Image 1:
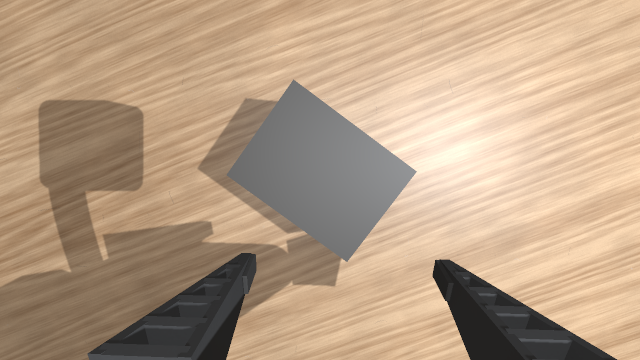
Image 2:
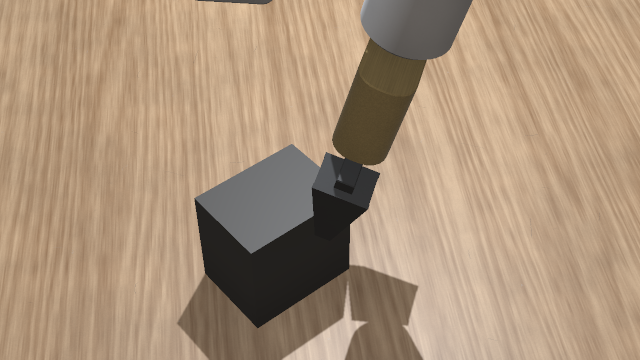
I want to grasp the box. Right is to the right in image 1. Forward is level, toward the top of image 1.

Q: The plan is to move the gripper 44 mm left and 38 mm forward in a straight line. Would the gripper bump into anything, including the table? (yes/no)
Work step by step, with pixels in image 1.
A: Path of the gripper's tip: (344, 264) to (242, 178)
Height above the table: 79 mm to 79 mm
Nothing is in the way.
Answer: no
